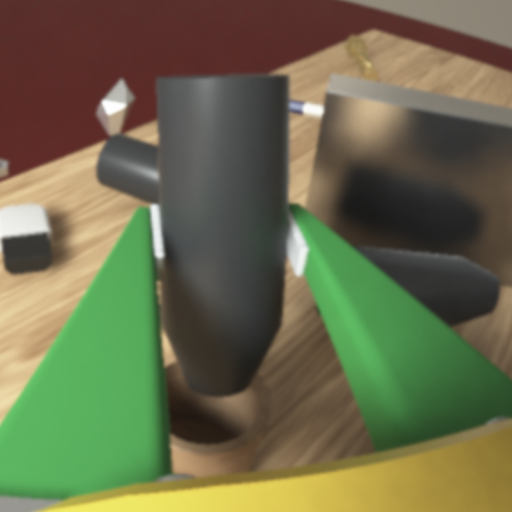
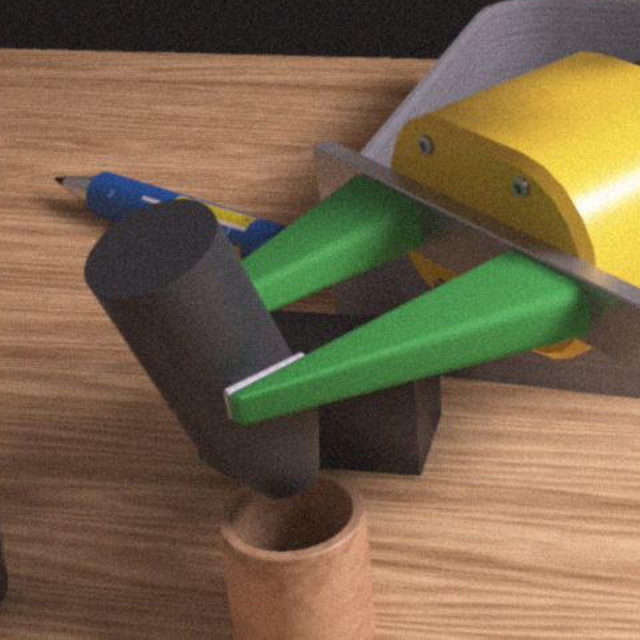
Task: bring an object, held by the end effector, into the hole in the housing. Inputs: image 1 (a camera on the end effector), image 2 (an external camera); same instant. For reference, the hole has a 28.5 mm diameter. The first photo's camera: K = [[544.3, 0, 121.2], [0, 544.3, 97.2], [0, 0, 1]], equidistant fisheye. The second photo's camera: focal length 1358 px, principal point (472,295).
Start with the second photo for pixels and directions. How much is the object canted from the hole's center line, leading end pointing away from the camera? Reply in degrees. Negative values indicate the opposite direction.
12
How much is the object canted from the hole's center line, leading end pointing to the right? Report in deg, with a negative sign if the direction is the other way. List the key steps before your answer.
Leading end at (287,471)
50 mm back along its center line: (195,321)
If it were straight, that would be at (264,277)
The difference has a component of 72.4 px to the left
At about 4.9 px/mm, that's 72.4 / 4.9 = 14.8 mm
Its top leans asin(14.8 / 50) = 17° that way, so its leading end points to the right
Final answer: 17
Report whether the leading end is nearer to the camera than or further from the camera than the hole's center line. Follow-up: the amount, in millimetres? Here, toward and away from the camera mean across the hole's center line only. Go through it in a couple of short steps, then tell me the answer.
The second photo: leading end at (287,471), hole at (291,511)
The first photo: leading end at (219,379), hole at (205,397)
Let g be the gap along the axis, d the offset away from the second photo's camera, and s the offset to the right in the second photo
s ≈ 0.1 mm
In the second photo it looks 9.2 mm out along the axis: 0.8 g + 0.6 d = 9.2
In the first photo it looks 2.4 mm across the axis (right is positive): 0.97 d - 0.25 s = 2.4
Solving: g = 9.6 mm, d = 2.5 mm
Final answer: 2.5 mm further
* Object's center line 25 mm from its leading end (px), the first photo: (222,286)
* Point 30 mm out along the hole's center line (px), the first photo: (219,320)
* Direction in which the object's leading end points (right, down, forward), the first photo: [0.03, 1.00, 0.06]
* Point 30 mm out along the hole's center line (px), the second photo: (278,402)
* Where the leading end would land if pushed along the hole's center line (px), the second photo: (291,505)
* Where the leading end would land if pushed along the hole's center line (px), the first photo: (214,401)
